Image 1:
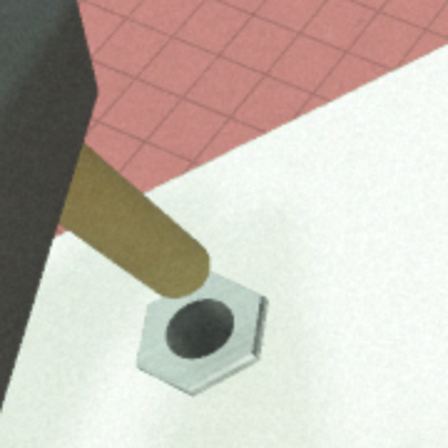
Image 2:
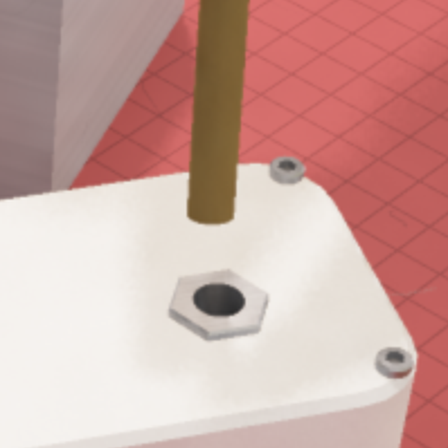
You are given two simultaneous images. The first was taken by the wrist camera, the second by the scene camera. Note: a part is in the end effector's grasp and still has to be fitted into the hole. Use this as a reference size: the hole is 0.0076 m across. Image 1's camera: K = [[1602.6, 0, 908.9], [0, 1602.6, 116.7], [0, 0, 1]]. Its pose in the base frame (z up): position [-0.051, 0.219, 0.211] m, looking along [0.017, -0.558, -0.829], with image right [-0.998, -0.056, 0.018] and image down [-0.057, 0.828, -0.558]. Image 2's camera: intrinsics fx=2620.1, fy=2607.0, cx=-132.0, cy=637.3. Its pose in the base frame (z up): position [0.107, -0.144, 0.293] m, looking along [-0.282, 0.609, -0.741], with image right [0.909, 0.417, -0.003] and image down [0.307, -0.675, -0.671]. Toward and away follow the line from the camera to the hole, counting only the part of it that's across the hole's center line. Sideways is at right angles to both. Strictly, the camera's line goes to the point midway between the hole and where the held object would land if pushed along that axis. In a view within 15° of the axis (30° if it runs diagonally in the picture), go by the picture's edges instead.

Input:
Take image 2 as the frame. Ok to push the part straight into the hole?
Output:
Not yet. Tilt the part's back end 3 degrees right and 16 degrees closer to the camera, pivoting on its tip. Shift the part 2.7 mm right and 0.6 mm closer to the camera. Then push it straight in.
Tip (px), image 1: (177,267)
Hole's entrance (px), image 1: (199,328)
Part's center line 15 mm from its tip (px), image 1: (131,231)
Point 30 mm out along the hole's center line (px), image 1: (93,192)
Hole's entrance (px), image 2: (219,300)
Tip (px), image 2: (210,215)
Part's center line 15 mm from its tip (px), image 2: (216,114)
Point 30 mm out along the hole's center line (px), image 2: (240,131)
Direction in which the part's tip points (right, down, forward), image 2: [0.01, 0.85, 0.53]
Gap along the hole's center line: 14.6 mm
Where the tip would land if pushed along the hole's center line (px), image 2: (200,295)
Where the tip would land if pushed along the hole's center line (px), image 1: (224,329)
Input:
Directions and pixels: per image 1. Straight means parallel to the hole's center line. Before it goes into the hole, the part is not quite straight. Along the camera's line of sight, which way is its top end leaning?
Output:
Toward the camera
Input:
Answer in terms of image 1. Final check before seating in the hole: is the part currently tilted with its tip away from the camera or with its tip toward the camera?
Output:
It is tilted with its tip 15° away from the camera.
